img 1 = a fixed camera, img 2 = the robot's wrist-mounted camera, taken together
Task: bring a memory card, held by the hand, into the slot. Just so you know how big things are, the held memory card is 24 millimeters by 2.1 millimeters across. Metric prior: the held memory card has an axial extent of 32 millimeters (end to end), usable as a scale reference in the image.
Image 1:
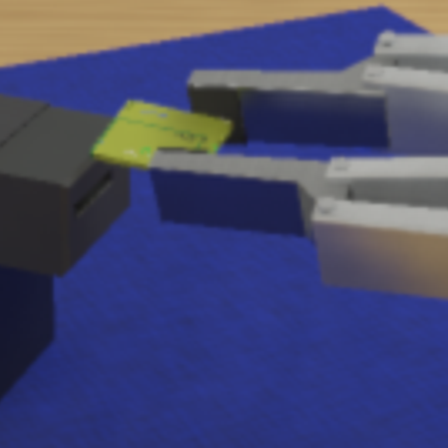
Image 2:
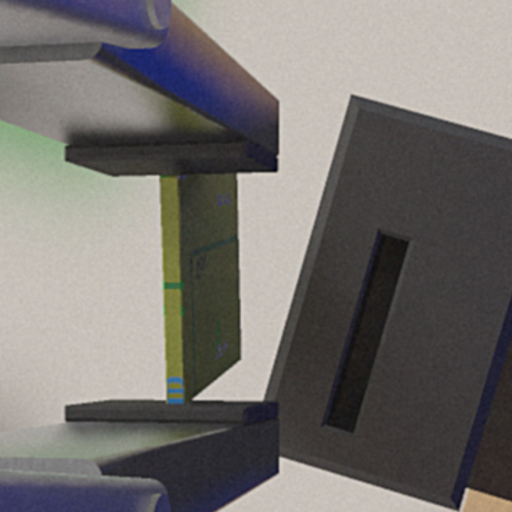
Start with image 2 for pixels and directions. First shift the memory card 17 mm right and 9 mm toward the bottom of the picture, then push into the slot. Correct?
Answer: Not yet. Tilt the memory card's tail end 5.0° toward the top of the picture, pivoting on its leading end. Turn it 16.5° clockwise, as seen from its tail end. Then make that move, and guide it straight in.
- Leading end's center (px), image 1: (109, 128)
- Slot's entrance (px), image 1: (93, 193)
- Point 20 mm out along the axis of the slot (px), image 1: (160, 205)
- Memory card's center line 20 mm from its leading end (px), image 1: (175, 142)
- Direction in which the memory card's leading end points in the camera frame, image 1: [-0.91, -0.24, 0.33]
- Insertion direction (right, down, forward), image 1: [-0.95, -0.19, 0.26]
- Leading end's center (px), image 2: (231, 265)
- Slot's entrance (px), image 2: (367, 334)
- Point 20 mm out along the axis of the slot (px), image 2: (354, 342)
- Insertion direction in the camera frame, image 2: [0.12, -0.05, 0.99]
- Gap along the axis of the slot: 3 mm
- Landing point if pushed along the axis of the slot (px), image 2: (236, 265)
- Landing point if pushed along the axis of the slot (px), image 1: (98, 126)

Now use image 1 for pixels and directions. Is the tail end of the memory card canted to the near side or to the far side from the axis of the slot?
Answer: Near side

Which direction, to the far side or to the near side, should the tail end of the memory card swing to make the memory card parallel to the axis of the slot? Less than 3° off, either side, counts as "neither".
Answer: Far side
